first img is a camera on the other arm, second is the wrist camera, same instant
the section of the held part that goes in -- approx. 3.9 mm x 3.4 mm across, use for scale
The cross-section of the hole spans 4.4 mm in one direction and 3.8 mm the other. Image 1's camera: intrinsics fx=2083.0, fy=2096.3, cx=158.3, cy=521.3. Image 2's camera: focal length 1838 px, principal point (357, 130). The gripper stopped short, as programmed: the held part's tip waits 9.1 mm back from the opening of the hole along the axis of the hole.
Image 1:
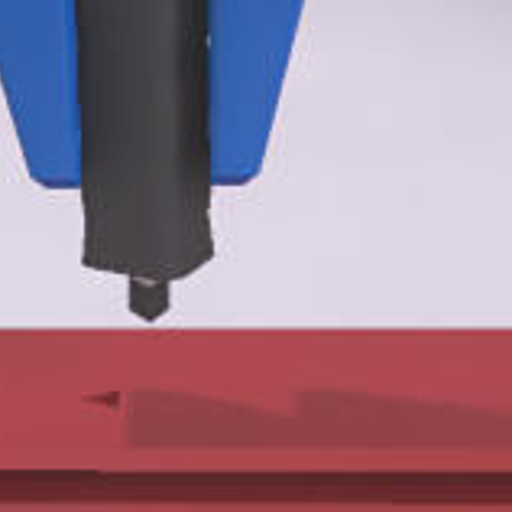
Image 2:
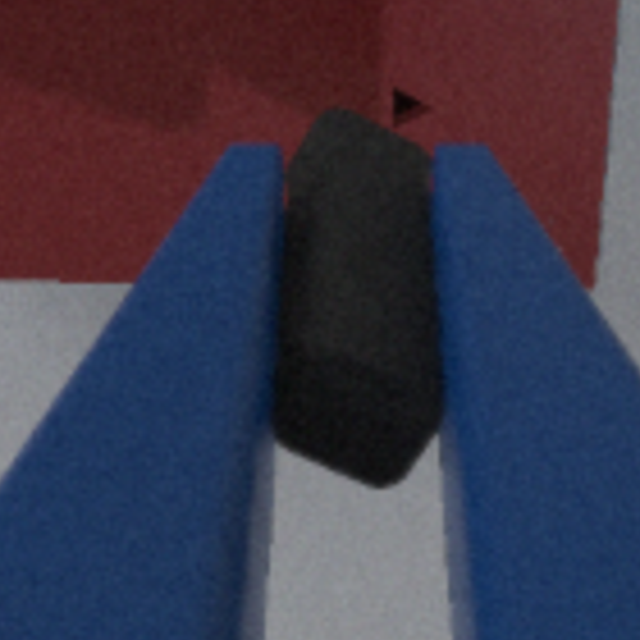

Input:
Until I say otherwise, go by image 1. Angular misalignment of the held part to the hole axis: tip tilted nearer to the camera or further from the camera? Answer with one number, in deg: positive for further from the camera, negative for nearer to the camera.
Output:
3
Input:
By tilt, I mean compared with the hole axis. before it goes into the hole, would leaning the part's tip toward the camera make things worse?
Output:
no
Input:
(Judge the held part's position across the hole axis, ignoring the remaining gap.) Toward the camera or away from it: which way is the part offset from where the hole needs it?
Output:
Toward
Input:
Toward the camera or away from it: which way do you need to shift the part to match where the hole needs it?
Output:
Away
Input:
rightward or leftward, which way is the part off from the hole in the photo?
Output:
rightward
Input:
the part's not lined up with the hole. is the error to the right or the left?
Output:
to the right
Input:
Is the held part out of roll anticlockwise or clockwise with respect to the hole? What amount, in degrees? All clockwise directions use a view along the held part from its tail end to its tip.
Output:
Can't tell exactly from this view: somewhere between 32° clockwise and 4° clockwise. I'd look again from closer, or from another side.
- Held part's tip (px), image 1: (149, 314)
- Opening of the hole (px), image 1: (105, 398)
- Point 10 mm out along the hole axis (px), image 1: (104, 299)
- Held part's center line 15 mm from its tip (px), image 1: (145, 158)
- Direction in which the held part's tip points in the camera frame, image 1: [0.02, 0.88, 0.48]
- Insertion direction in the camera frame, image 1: [0.00, 0.90, 0.43]
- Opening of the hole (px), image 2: (406, 108)
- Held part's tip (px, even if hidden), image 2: (357, 141)
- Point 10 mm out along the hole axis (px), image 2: (407, 163)
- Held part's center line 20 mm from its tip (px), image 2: (357, 259)
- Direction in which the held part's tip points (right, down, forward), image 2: [0.00, -0.44, 0.90]
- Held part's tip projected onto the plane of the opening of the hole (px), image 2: (359, 91)
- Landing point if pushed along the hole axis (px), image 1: (149, 405)
